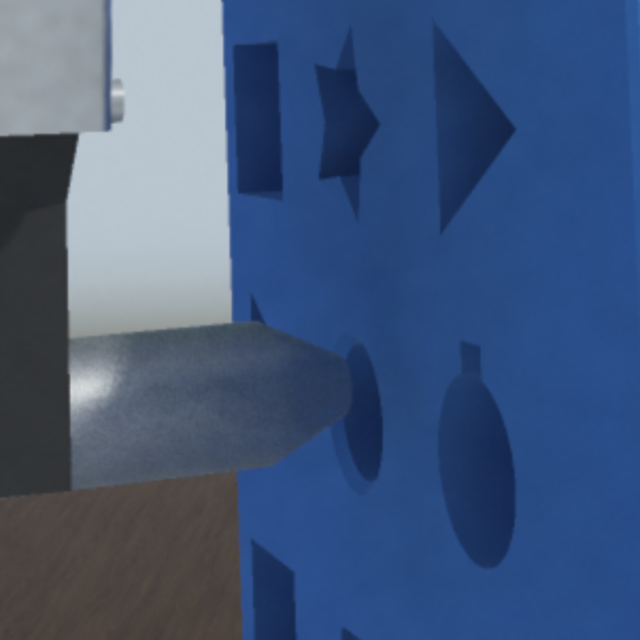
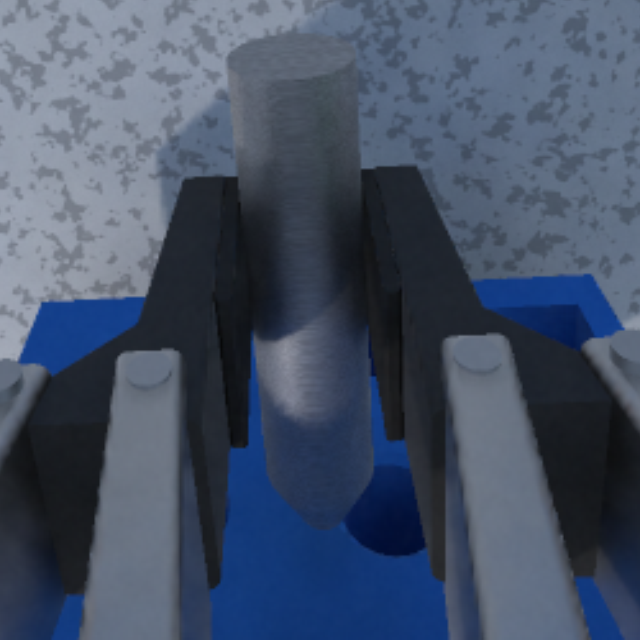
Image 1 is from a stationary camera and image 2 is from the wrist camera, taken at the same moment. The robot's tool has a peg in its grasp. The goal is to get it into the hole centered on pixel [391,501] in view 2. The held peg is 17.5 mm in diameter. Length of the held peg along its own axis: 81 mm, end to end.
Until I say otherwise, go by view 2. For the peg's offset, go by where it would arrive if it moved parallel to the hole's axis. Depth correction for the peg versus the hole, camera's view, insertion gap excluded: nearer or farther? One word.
farther
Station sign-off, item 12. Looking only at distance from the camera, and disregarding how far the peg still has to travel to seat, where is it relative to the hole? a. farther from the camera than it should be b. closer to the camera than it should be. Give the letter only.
b
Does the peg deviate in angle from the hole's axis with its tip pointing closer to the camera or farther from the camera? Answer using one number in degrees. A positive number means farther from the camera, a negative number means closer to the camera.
-1
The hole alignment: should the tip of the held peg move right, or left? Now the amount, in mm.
12 mm right
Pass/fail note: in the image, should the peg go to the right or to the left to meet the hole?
To the right
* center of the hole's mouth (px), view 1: [354, 413]
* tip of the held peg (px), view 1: [341, 384]
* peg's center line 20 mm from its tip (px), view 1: [186, 401]
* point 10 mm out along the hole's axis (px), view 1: [281, 419]
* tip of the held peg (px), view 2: [323, 510]
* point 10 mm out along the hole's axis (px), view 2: [390, 458]
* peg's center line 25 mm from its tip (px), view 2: [314, 390]
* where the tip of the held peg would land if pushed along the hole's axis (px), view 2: [324, 535]
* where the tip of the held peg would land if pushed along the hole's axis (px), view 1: [385, 380]
